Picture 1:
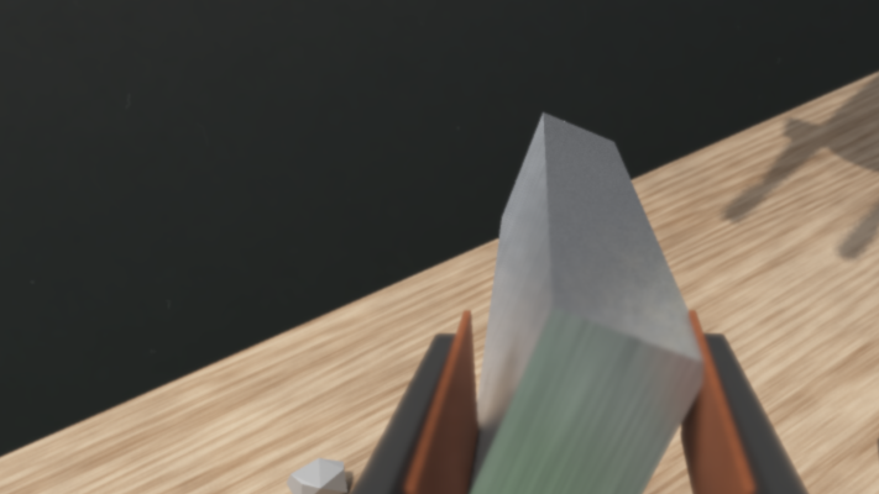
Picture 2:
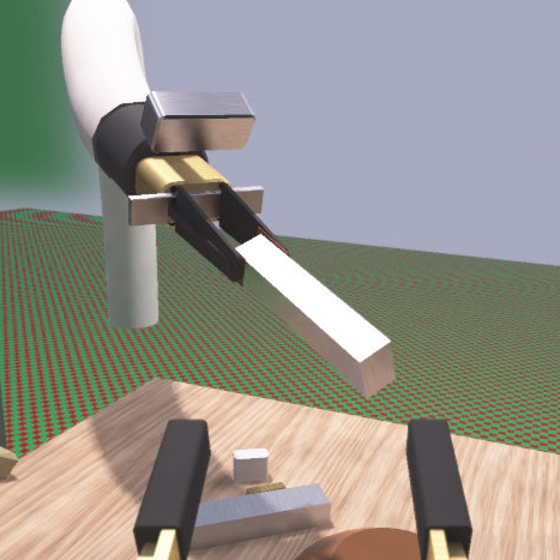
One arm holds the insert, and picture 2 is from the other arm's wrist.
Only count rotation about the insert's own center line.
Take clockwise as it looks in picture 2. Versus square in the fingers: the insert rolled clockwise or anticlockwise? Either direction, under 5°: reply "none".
anticlockwise
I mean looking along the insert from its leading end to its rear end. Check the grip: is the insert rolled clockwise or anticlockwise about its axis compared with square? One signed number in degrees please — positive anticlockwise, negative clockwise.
22.9
